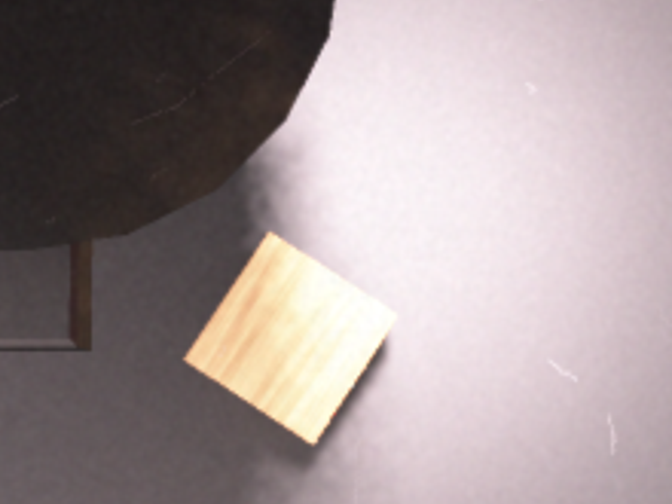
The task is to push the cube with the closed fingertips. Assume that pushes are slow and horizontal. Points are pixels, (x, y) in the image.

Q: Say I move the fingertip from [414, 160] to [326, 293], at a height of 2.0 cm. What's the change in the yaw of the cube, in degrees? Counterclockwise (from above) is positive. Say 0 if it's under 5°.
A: 0
